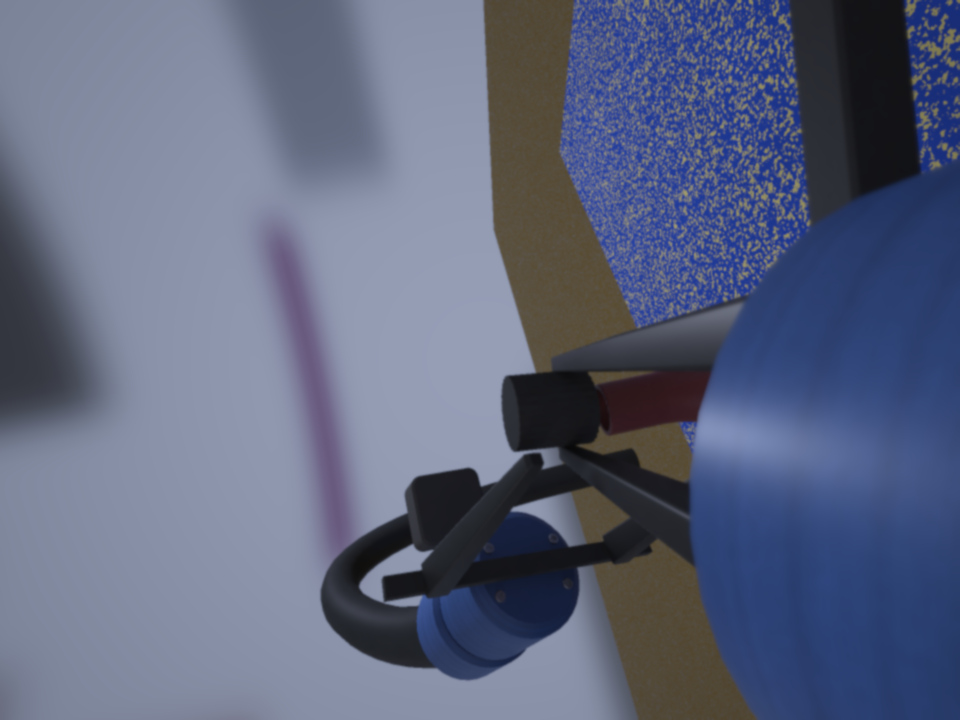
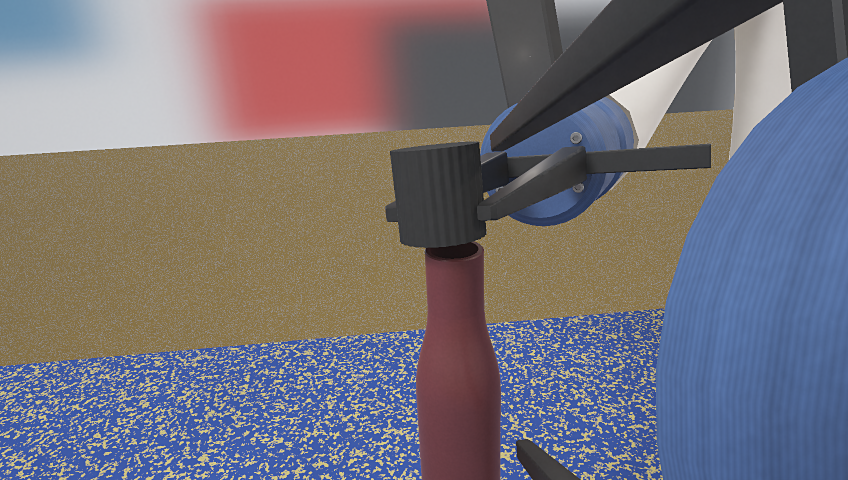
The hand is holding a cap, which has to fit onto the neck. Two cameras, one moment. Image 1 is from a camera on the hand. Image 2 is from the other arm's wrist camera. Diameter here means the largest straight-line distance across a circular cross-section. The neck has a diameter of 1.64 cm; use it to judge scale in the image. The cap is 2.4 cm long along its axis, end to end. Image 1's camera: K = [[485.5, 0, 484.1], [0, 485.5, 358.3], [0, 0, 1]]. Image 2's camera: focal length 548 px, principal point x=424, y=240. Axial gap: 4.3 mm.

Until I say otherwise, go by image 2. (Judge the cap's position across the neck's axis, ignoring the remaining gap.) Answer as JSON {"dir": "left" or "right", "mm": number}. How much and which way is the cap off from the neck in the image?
{"dir": "left", "mm": 2.8}

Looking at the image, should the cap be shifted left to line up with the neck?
No

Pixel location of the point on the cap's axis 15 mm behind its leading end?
x=437, y=181

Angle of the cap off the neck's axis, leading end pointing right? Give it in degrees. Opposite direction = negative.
3.5

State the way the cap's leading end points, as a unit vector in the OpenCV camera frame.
[0.10, 0.97, 0.22]

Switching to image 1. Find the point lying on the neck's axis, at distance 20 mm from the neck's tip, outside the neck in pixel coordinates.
x=539, y=423

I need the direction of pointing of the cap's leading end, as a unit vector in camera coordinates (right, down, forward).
[0.98, -0.08, 0.18]

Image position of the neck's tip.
x=601, y=410

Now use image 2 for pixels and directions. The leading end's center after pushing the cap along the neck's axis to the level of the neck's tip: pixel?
x=443, y=251

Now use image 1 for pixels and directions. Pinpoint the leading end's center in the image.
x=584, y=406

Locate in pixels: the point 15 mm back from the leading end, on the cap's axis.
x=539, y=410

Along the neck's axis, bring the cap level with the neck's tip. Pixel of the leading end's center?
x=598, y=403

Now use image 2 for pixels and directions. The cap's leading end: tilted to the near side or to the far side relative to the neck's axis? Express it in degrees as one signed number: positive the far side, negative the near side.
-9.1

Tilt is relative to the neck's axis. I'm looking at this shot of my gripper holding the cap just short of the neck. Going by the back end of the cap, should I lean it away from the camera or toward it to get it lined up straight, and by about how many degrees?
Toward the camera, 9.1°

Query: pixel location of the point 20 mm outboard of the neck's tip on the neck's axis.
x=452, y=178

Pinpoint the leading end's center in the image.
x=443, y=236

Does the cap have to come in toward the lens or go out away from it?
out

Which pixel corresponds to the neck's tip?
x=454, y=248

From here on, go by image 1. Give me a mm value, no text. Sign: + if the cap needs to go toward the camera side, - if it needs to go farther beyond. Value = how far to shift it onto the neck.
2.3

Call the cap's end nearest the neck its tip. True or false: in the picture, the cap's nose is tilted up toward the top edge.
False

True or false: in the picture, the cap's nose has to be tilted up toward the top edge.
True
